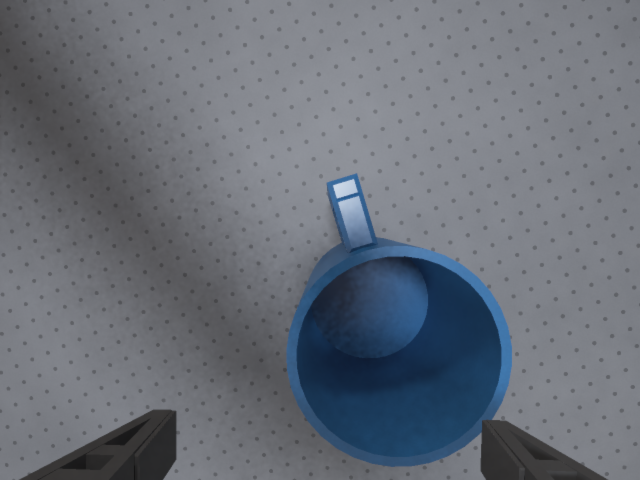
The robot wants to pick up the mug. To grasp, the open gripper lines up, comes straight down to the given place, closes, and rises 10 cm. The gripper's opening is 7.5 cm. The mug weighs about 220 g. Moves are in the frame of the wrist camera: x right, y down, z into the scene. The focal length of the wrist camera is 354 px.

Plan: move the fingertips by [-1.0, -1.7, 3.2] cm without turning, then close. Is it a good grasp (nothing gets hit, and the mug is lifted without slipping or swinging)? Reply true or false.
false

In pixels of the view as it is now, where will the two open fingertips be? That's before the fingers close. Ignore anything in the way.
[185, 333] and [407, 338]

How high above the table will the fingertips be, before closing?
9.7 cm

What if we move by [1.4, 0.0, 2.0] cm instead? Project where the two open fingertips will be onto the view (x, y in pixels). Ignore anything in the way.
[249, 399] and [498, 406]

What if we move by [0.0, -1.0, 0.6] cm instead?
[186, 384] and [470, 392]

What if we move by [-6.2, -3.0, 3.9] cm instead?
[46, 293] and [254, 297]

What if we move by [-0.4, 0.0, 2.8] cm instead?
[199, 388] and [430, 395]

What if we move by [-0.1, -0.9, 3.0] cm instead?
[209, 356] and [434, 363]

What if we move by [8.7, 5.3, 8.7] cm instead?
[423, 445] and [577, 450]
